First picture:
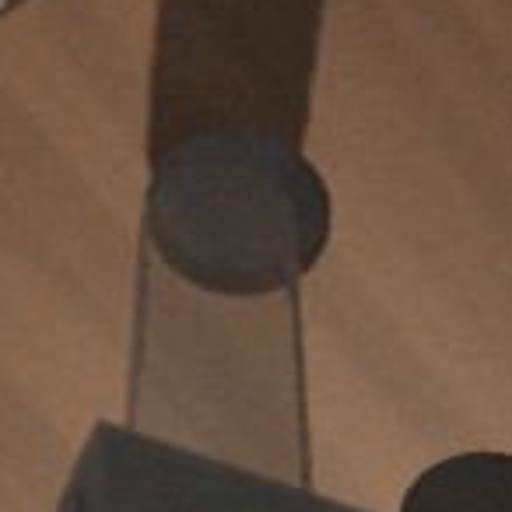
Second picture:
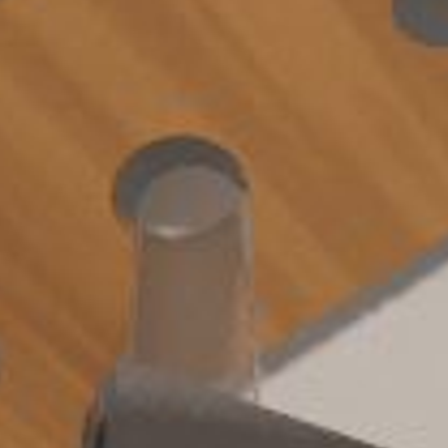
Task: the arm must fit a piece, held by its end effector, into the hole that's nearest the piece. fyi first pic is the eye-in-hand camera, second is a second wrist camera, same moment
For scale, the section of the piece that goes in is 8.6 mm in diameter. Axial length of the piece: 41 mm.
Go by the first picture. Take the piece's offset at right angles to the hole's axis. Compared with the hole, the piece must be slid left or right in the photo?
Right
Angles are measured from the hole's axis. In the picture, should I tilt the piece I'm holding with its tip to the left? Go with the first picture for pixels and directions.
No
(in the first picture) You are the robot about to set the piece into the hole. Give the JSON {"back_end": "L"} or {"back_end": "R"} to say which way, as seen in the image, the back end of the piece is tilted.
{"back_end": "R"}
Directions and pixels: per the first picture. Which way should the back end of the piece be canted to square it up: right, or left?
It should be canted left.
